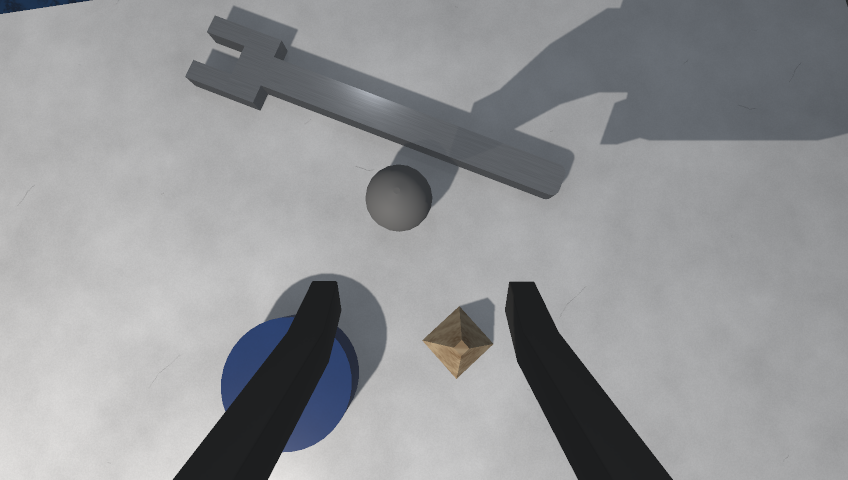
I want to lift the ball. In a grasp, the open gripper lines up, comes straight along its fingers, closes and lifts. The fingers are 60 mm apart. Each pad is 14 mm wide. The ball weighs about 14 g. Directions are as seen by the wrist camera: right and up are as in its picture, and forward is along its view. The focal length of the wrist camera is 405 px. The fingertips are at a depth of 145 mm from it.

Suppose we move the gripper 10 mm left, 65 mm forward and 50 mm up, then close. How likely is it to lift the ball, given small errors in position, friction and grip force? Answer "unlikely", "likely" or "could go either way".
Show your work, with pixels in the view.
Open fingertips: (346, 183) and (462, 183)
Their height above the table: 27 mm
Way in: clear.
The fingers overlap it by 14 mm from their tips.
Width at the pads: 34 mm
Once gripped, the pads press on it about 15° from head-on.
Weight: about 14 g
Center of mass: (399, 198)
The pads can hold that.
Answer: likely

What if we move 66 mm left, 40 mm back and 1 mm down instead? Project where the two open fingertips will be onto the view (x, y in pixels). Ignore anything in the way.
(53, 322) and (284, 322)

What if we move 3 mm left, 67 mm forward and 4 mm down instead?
(360, 286) and (474, 286)

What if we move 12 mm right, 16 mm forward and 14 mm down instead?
(378, 326) and (529, 326)

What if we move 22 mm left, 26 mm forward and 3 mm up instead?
(300, 279) and (442, 280)

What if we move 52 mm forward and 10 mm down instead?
(361, 301) and (485, 301)
